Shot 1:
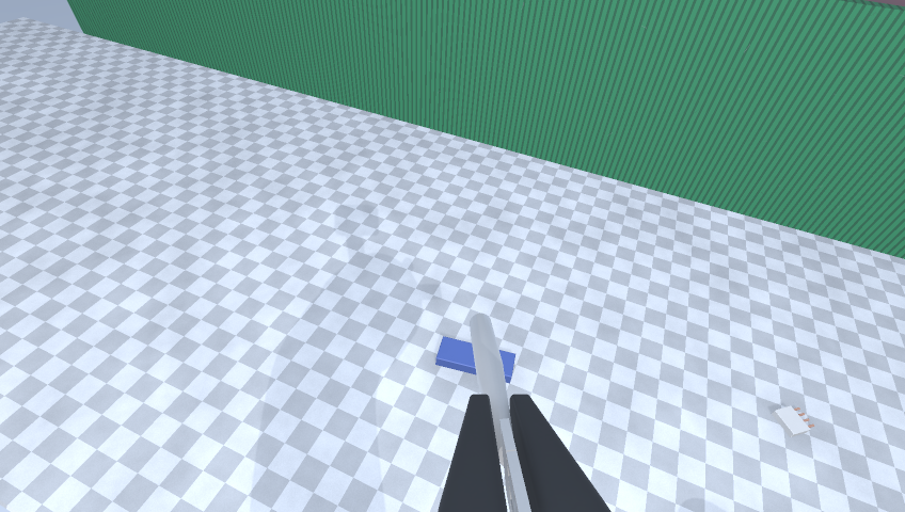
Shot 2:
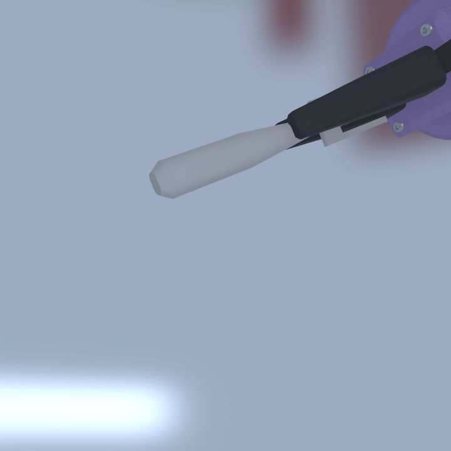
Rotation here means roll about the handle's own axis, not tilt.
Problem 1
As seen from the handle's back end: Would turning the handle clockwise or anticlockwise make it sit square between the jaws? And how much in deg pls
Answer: Clockwise, 6.2 degrees
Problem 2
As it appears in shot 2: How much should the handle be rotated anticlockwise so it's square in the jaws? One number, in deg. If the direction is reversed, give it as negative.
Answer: 6.2
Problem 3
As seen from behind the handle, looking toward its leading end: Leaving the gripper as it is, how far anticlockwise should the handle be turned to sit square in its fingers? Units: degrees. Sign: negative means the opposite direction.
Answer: -6.2
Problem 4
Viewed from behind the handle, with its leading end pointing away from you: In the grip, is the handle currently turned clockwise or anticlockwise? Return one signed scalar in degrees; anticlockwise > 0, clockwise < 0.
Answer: 6.2
